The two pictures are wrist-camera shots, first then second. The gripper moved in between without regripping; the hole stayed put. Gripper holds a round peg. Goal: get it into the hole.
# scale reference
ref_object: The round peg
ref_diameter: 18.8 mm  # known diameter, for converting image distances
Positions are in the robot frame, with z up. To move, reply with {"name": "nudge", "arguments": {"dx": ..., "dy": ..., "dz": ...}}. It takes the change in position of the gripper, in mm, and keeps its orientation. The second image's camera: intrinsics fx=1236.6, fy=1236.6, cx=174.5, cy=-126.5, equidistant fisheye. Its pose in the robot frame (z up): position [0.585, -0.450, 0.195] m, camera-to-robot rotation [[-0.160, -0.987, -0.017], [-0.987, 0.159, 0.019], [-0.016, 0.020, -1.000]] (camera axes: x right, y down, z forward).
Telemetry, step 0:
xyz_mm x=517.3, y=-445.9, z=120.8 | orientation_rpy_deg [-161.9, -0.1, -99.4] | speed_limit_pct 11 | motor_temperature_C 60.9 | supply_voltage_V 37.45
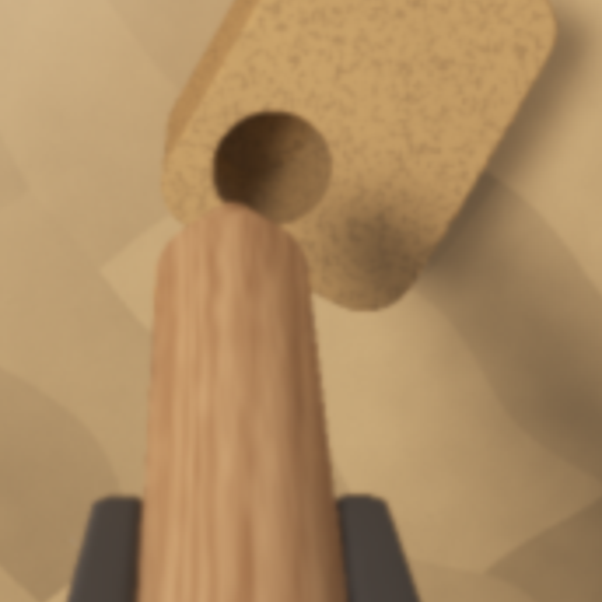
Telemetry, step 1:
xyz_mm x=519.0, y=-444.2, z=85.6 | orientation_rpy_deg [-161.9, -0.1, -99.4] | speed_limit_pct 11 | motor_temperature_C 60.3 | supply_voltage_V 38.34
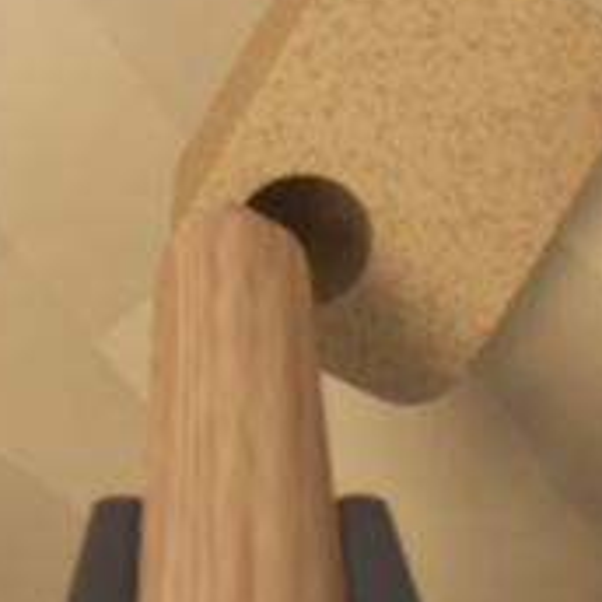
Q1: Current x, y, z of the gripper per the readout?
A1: x=519.0, y=-444.2, z=85.6

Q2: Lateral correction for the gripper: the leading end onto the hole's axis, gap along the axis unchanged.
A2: {"name": "nudge", "arguments": {"dx": -7.3, "dy": -9.1, "dz": 0.0}}

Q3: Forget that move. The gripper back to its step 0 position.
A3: {"name": "nudge", "arguments": {"dx": -1.7, "dy": -1.7, "dz": 35.2}}

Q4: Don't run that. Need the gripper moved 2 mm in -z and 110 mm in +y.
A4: {"name": "nudge", "arguments": {"dx": 0.0, "dy": 110.0, "dz": -2.0}}
